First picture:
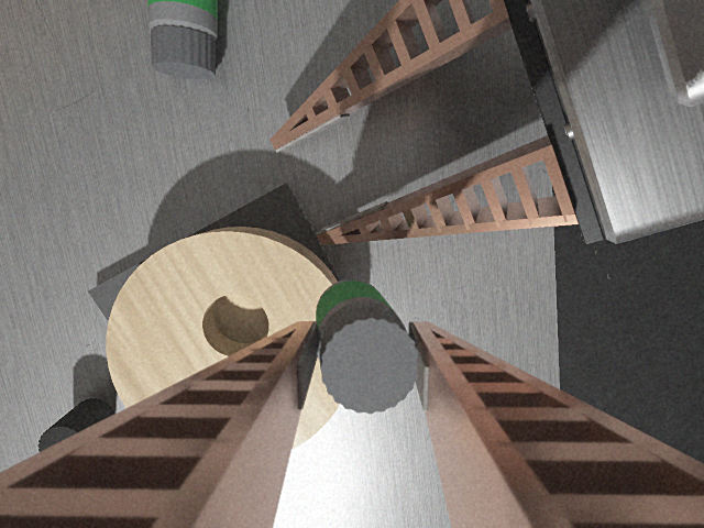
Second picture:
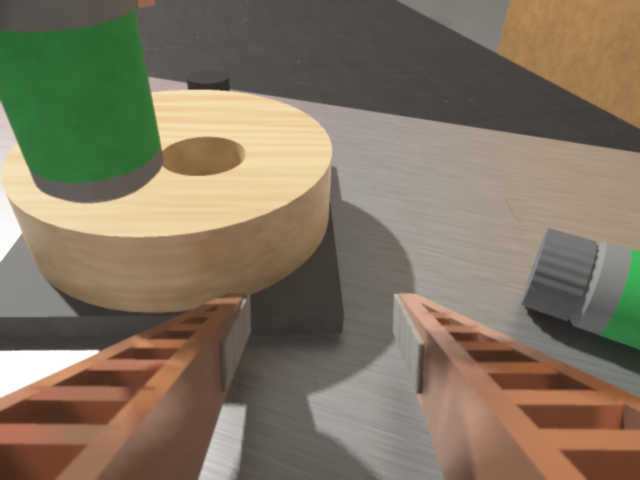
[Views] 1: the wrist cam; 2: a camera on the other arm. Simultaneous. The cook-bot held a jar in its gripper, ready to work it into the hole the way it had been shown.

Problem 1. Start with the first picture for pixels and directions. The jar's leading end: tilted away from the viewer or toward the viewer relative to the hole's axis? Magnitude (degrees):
away, 2.3°
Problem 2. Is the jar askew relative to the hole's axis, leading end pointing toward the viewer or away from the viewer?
away
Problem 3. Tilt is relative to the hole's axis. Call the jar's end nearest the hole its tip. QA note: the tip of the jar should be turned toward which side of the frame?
Right
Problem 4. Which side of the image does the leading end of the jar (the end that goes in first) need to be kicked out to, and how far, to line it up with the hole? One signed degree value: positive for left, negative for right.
-2.2°
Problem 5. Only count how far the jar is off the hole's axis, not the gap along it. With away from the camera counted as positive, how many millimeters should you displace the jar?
23.7 mm
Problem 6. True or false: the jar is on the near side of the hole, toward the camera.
True
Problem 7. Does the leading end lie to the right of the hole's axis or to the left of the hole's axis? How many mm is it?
right, 37.6 mm
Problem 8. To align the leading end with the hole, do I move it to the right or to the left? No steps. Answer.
left
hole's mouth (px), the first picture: [235, 326]
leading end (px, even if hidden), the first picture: [350, 312]
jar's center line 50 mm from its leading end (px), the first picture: [370, 365]
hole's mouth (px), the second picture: [203, 154]
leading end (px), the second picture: [103, 174]
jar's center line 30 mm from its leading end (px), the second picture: [56, 14]
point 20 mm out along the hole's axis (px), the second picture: [195, 87]
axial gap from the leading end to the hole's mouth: 17.5 mm
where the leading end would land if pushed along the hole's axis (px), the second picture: [121, 243]
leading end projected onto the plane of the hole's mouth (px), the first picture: [348, 299]
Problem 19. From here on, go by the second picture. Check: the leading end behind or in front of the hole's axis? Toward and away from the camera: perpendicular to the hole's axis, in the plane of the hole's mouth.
in front
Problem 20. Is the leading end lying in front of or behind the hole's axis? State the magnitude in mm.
in front, 37.8 mm
